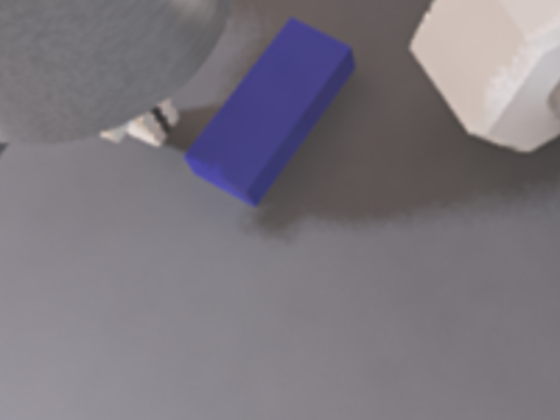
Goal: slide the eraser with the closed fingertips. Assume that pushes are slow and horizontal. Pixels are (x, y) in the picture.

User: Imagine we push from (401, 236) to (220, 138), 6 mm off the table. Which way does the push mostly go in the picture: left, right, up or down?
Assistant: left

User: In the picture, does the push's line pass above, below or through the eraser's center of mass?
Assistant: Below it

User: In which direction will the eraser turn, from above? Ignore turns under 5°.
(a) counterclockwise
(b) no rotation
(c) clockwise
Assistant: c
